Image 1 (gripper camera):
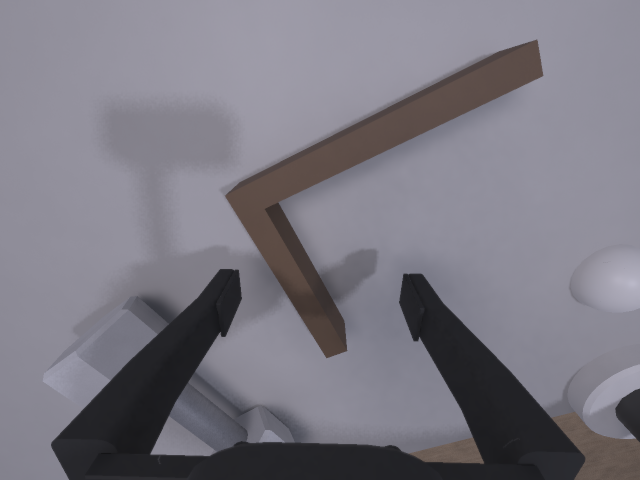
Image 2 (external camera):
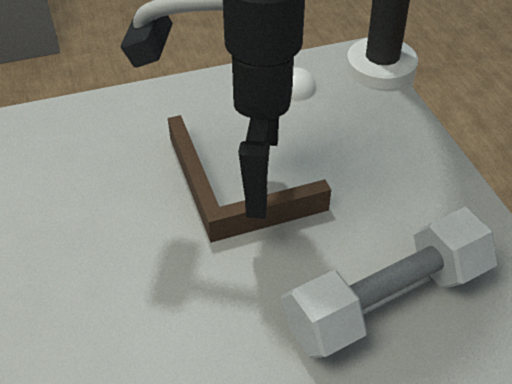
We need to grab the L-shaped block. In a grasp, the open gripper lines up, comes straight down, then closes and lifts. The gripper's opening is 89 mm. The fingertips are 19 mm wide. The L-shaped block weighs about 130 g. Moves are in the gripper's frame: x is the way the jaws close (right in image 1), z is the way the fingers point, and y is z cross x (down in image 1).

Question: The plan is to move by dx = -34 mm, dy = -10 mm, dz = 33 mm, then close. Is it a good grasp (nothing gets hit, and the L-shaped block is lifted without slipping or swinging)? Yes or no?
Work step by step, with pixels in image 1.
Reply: Open fingertips: (199, 241) and (337, 244)
Their height above the table: 14 mm
Way in: clear.
The fingers overlap it by 17 mm from their tips.
Width at the pads: 25 mm
Once gripped, the pads press on it head-on.
Weight: about 130 g
Center of mass: (336, 202), 45 mm horizontally from the middle of where it's gripped
The pads can hold that.
Answer: Yes

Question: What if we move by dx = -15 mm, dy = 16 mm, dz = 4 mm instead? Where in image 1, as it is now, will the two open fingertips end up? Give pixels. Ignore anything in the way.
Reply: (220, 303) and (370, 306)

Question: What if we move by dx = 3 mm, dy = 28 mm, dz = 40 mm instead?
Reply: (262, 288) and (386, 291)

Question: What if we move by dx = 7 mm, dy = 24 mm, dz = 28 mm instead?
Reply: (265, 292) and (397, 295)
